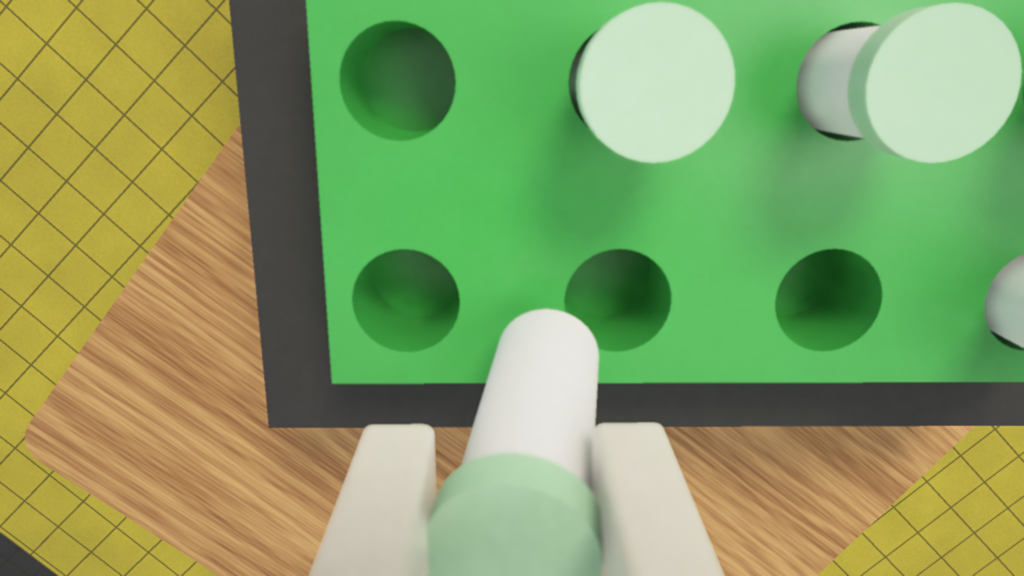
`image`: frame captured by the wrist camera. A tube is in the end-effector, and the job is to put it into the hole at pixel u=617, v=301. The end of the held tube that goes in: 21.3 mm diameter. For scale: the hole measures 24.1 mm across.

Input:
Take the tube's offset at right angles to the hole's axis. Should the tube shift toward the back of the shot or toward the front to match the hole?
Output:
Toward the front

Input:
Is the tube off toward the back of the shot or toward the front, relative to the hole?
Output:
Toward the back

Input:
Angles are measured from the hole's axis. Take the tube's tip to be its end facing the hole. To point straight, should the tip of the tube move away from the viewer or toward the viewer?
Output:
away

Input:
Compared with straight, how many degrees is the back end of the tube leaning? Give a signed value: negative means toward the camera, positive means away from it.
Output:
+5°

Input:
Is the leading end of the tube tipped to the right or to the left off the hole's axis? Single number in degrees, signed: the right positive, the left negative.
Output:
10

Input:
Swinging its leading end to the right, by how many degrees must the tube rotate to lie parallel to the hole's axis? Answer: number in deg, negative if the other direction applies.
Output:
-10
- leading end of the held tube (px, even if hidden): (548, 352)
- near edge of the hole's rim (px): (603, 251)
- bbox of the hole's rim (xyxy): [564, 249, 671, 351]
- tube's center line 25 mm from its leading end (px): (536, 418)
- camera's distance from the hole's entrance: 17.3 cm
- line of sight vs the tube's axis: 29°
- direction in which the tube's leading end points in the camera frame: [0.13, -0.40, 0.91]
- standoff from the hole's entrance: 11.4 mm
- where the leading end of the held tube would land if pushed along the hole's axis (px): (545, 335)
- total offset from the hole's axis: 18.0 mm
